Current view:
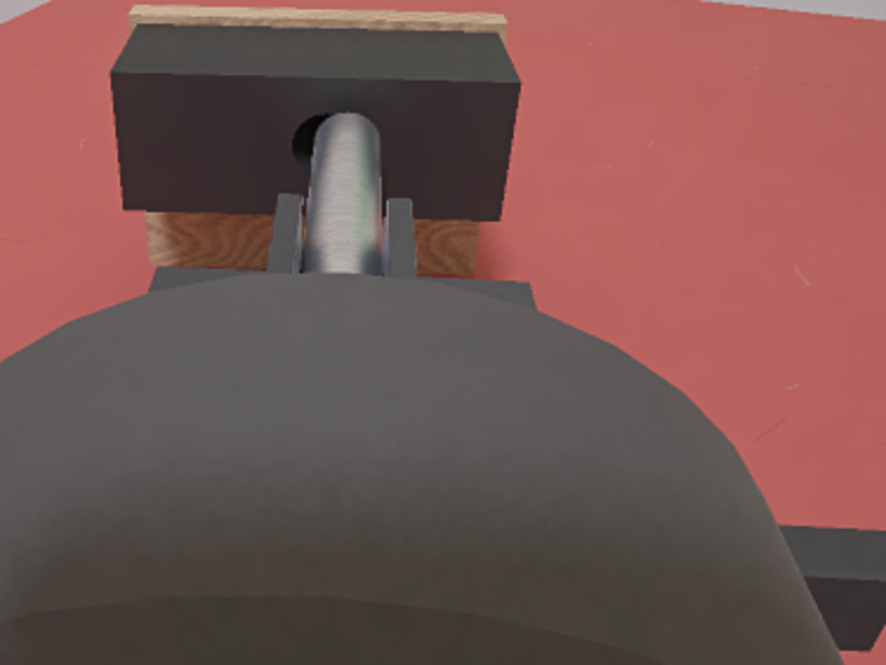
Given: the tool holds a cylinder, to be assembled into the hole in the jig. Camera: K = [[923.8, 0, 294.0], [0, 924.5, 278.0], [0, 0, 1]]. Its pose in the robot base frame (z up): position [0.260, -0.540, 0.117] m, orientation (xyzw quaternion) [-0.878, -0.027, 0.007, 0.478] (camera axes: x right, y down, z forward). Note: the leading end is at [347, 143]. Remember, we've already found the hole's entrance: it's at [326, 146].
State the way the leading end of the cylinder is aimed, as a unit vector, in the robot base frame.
[0.01, 1.00, 0.01]

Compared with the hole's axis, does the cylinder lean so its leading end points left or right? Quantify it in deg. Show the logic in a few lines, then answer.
Leading end at [347, 143]
30 mm back along its center line: [343, 226]
If it were straight, that would be at [349, 225]
The difference has a component of 6.1 px left
At about 6.57 px/mm, that's 6.1 / 6.57 = 0.9 mm
Its tail end leans asin(0.9 / 30) = 2° that way, so its leading end points right
=> right, 2°

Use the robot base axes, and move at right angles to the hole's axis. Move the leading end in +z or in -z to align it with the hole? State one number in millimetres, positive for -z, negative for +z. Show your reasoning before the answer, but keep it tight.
Move right ≈ -3.8 mm, along [1.00, 0.02, 0.04]
Move away from the camera ≈ 2.8 mm, along [0.04, 0.00, -1.00]
z: -3.8 × 0.04 + 2.8 × -1.0 = -3.0 mm
=> 3.0

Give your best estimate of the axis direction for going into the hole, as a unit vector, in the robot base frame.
[-0.02, 1.00, 0.00]

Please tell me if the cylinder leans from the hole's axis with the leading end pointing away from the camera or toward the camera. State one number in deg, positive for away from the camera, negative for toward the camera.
0

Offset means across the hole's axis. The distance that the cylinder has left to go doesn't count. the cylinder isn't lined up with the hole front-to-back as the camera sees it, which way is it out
forward, toward the camera

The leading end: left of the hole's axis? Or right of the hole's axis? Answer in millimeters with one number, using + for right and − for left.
3.8

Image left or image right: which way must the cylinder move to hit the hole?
Image left

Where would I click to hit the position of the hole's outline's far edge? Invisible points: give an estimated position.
[327, 177]

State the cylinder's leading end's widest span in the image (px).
66 px

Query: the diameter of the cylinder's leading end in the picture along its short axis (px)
60 px

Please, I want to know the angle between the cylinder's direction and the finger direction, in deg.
0°

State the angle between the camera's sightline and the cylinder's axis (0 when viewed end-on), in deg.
25°

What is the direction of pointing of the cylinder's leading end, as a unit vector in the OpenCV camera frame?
[0.07, -0.55, 0.83]

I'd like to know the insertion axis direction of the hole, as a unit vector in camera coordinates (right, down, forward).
[0.04, -0.54, 0.84]

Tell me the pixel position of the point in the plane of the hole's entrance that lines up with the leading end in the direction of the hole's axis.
[347, 131]
